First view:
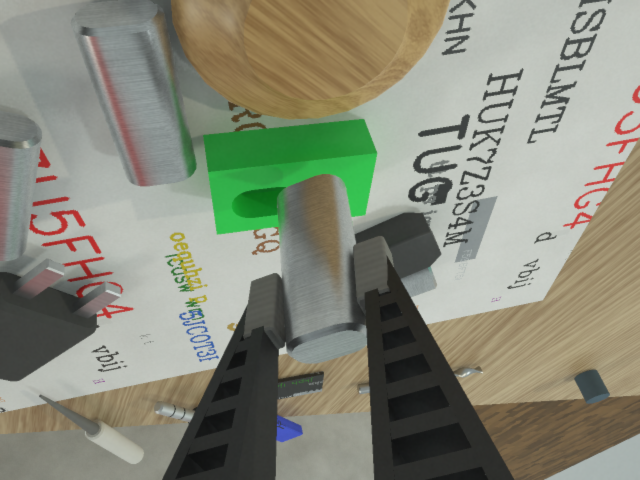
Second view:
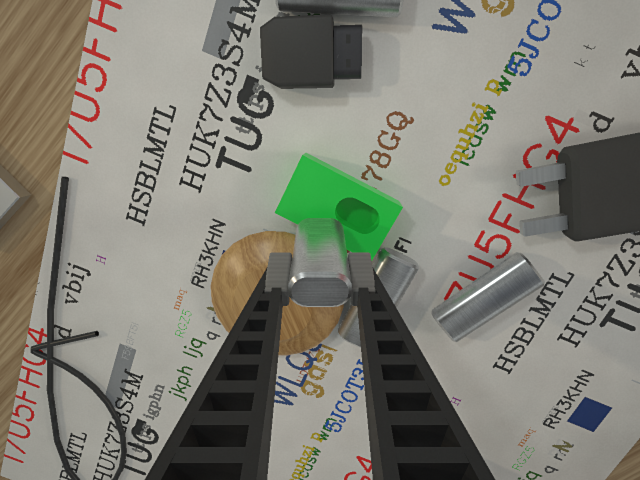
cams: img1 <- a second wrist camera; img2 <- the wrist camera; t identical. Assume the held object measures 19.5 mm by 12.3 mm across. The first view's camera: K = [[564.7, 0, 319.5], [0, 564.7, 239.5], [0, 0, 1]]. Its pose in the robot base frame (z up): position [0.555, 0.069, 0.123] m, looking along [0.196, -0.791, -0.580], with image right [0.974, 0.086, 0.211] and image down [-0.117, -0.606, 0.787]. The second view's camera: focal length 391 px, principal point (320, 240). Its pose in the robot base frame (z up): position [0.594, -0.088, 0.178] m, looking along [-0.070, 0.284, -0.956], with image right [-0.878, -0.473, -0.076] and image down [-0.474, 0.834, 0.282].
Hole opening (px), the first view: (265, 202)
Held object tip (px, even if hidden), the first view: (311, 192)
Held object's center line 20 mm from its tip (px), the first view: (317, 248)
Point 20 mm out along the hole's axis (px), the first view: (276, 257)
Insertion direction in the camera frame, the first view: [-0.21, -0.79, 0.58]
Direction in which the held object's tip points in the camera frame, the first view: [-0.09, -0.75, 0.65]
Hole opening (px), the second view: (357, 215)
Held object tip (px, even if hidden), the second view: (319, 230)
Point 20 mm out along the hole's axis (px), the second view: (358, 227)
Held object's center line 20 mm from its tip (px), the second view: (319, 251)
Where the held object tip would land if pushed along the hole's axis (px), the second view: (321, 226)
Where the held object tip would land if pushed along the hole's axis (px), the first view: (305, 171)
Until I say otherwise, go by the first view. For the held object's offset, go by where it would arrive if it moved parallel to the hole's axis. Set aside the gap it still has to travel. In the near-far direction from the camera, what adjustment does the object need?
Move it farther from the camera.
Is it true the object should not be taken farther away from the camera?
No
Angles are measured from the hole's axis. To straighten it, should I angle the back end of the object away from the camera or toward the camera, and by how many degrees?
Away from the camera, 5.4 degrees
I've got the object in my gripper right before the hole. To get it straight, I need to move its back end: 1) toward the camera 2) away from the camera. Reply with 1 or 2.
2
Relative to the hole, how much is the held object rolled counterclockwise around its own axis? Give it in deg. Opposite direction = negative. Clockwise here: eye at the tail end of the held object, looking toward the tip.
+26.4
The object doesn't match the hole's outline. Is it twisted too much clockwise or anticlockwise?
anticlockwise
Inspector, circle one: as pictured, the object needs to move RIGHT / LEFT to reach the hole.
Left
